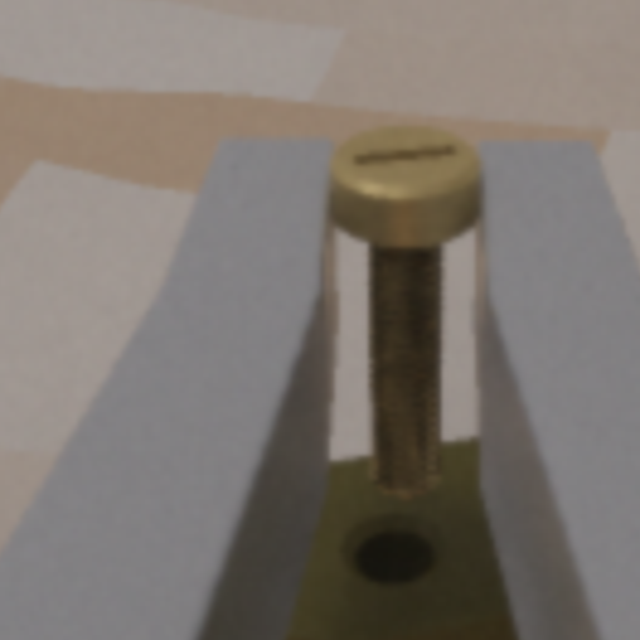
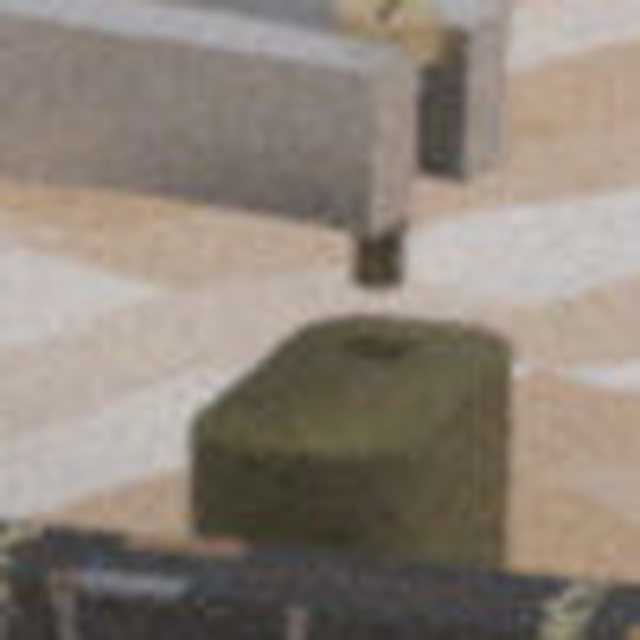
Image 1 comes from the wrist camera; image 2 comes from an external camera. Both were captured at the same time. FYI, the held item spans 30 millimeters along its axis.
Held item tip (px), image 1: [405, 476]
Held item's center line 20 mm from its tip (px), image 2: [385, 101]
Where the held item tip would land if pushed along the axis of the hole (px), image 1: [410, 541]
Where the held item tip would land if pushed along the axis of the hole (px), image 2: [376, 350]
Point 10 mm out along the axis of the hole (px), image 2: [377, 254]
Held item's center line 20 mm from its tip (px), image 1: [405, 270]
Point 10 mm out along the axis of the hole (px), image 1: [386, 458]
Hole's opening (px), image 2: [376, 345]

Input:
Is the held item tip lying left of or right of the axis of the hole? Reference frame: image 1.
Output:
Right

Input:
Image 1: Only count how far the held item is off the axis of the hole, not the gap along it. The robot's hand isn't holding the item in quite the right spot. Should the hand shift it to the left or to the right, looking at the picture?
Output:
It should shift it to the left.

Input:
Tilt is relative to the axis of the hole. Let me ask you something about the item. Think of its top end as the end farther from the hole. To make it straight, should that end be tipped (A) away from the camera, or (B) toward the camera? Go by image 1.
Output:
B

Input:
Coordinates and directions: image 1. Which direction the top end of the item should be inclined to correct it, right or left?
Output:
It should be inclined to the left.

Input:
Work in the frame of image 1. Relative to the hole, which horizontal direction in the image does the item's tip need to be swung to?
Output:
Right
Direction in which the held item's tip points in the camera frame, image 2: [-0.01, 0.96, 0.28]
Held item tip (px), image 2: [377, 283]
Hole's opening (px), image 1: [393, 548]
